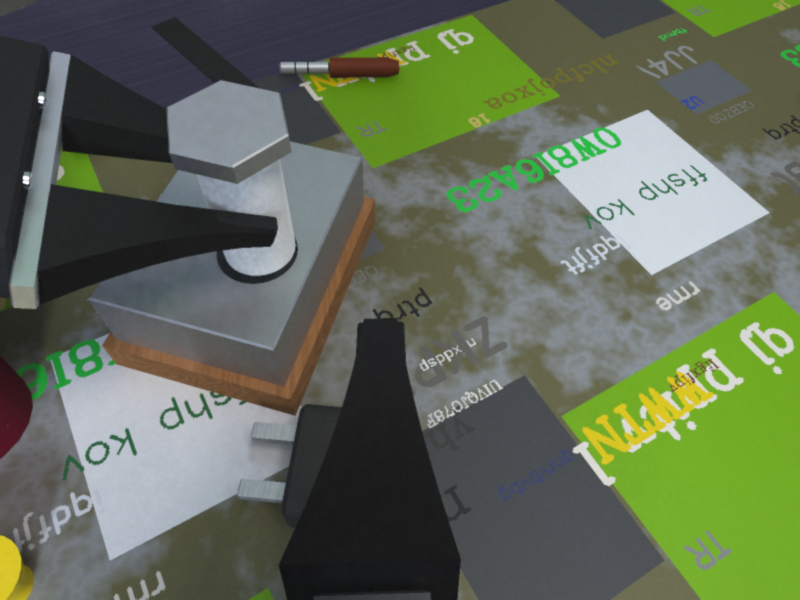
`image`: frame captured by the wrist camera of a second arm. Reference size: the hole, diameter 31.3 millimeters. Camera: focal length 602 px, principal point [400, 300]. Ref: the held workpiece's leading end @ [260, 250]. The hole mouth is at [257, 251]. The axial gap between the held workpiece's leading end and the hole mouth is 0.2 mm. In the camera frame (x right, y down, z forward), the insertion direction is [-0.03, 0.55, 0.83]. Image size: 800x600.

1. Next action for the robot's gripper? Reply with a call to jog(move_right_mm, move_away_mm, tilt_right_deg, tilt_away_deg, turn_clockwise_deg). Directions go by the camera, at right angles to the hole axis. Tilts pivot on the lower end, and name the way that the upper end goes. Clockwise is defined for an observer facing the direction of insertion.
jog(-1.3, 0.2, 0, 0, 0)

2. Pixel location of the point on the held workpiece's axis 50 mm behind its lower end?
[235, 153]

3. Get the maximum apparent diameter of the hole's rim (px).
82 px

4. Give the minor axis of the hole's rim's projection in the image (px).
62 px

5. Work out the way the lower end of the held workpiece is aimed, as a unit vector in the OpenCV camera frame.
[-0.03, 0.55, 0.83]

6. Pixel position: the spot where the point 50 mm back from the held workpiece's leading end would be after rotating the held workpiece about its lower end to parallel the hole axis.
[235, 153]

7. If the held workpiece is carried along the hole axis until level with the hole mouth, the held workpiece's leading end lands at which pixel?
[260, 250]
